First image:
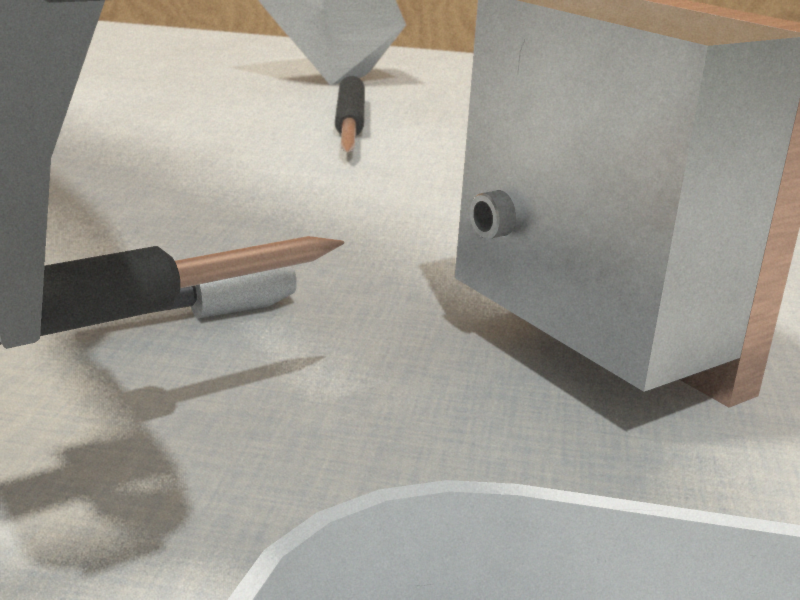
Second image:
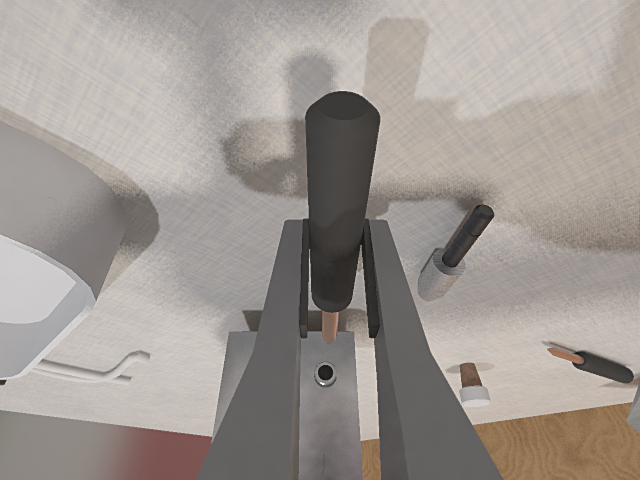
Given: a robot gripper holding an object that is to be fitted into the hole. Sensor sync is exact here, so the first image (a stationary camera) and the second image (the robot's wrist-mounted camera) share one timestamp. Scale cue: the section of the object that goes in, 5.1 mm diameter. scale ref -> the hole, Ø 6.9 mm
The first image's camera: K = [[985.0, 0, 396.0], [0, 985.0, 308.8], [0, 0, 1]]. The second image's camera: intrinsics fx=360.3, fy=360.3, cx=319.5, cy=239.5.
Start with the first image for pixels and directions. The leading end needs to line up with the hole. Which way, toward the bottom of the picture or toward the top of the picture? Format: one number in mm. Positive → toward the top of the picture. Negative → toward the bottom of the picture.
-0.3
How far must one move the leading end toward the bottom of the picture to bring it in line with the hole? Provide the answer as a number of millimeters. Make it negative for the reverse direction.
+0.3
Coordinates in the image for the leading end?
(343, 242)
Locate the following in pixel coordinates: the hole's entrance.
(483, 216)
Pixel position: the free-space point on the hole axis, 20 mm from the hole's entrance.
(407, 231)
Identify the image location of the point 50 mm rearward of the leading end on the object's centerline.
(96, 290)
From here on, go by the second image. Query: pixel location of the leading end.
(328, 343)
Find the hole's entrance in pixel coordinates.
(325, 372)
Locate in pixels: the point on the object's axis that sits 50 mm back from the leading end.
(333, 271)
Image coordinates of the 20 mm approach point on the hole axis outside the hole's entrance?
(326, 357)
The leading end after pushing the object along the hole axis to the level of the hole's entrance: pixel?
(327, 372)
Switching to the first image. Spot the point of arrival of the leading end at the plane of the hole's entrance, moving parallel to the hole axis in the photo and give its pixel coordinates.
(480, 215)
